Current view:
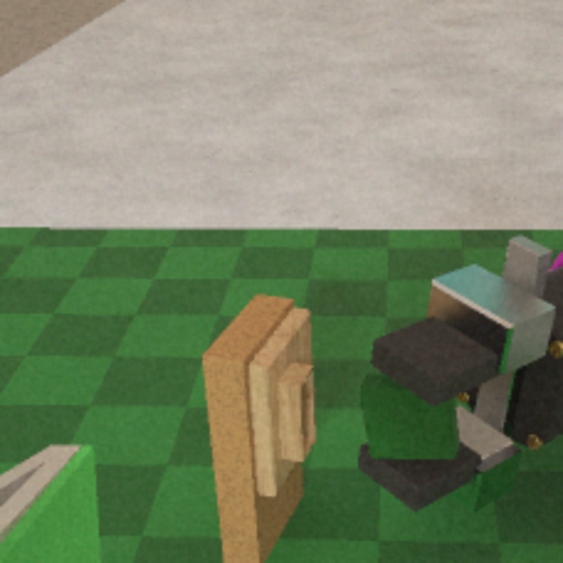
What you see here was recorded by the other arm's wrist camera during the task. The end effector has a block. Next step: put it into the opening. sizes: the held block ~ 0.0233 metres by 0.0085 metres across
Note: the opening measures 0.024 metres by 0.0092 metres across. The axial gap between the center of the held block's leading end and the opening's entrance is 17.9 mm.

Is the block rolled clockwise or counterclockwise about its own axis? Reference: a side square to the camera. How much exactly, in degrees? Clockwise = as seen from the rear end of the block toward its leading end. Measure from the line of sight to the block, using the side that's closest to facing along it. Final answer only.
Counterclockwise, 32 degrees

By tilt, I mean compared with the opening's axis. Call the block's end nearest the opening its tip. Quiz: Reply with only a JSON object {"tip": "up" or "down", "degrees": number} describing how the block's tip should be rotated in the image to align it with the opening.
{"tip": "up", "degrees": 9}

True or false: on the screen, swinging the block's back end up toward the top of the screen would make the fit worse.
True

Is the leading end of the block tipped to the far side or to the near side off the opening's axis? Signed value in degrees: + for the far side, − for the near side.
+3

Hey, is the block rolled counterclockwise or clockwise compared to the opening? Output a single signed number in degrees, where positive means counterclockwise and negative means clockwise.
0

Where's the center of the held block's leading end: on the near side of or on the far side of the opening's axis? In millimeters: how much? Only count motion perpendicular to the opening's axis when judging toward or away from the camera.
Unclear from this view: probably between 5.0 mm to the near side and 6.0 mm to the far side. I'd look again from closer, or from another side.
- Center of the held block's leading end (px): [367, 416]
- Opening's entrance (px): [308, 414]
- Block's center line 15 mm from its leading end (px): [418, 416]
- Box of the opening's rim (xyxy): [301, 371, 314, 456]
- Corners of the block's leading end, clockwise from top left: [364, 377], [375, 441], [370, 454], [358, 390]
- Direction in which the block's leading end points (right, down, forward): [-0.95, 0.01, 0.30]
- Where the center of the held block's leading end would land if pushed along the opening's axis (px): [308, 407]
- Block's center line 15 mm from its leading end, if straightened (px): [417, 424]
